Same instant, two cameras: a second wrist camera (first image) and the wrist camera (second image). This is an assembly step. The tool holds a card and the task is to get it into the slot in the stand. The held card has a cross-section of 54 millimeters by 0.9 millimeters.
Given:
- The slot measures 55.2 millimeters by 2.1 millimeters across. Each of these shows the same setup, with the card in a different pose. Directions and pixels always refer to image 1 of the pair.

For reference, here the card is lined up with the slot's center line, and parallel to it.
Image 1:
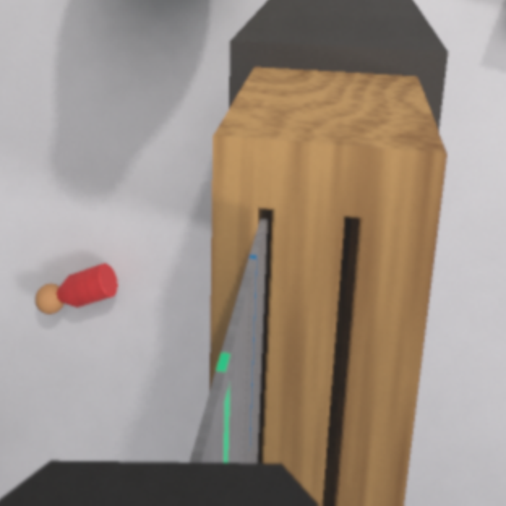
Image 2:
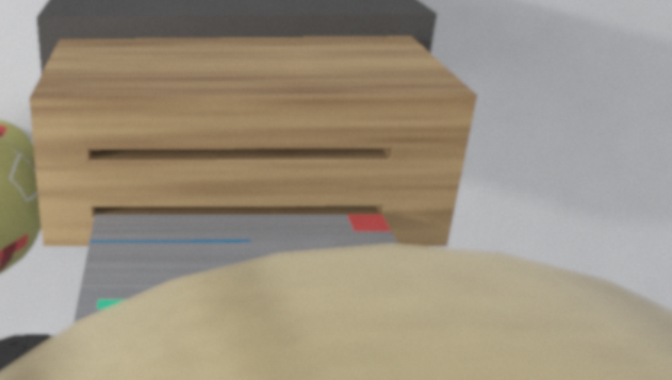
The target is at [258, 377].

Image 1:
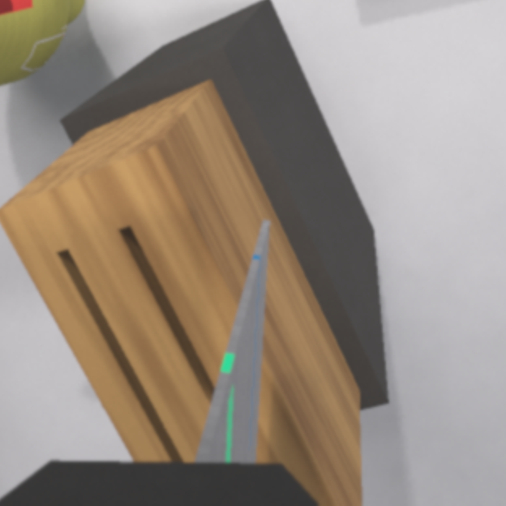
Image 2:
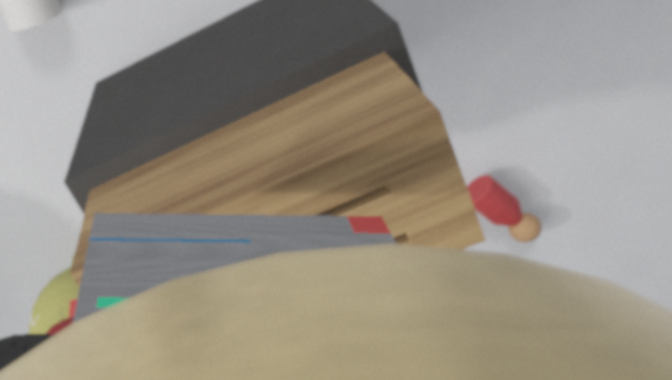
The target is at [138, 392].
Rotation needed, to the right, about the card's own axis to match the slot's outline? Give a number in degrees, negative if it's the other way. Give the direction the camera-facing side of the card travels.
-27.4
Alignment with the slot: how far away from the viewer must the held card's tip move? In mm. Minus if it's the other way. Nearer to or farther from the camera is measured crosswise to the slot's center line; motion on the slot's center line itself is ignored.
15.0
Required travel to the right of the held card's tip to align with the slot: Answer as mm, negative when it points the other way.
-17.3
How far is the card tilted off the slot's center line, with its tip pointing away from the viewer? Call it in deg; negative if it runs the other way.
-0.3
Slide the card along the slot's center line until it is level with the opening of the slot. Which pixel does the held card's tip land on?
[262, 356]

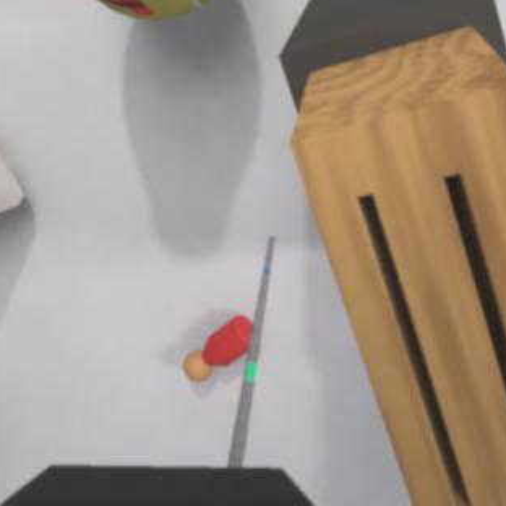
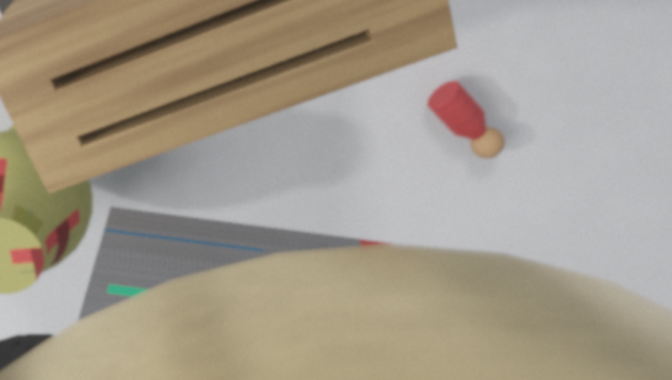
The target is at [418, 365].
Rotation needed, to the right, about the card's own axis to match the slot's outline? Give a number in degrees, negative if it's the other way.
-27.6
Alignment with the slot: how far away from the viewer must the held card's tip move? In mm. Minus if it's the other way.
-6.1
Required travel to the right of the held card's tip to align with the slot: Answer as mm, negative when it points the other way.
25.1
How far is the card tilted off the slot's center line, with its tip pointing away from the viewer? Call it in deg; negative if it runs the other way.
2.7
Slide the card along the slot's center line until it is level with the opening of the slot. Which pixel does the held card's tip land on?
[247, 375]

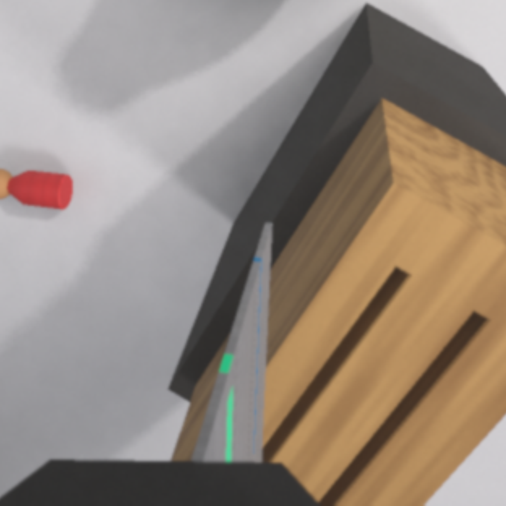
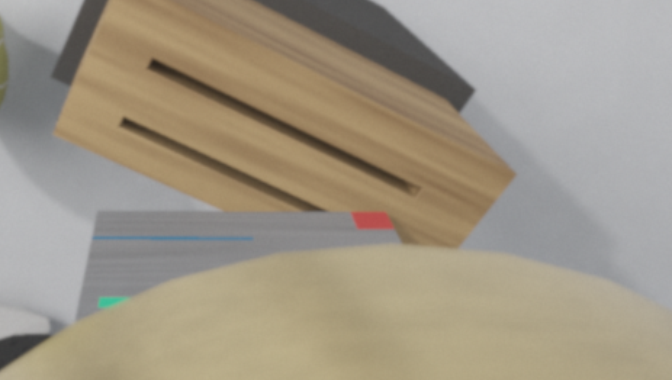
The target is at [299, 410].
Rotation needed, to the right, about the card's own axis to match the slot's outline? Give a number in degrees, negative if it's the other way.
26.6
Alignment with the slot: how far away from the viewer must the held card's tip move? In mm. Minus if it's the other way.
2.4
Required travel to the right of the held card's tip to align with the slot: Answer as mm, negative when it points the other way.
5.9
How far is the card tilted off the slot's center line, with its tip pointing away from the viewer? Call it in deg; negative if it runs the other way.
0.2
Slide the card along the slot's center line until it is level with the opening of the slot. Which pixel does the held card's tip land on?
[262, 387]
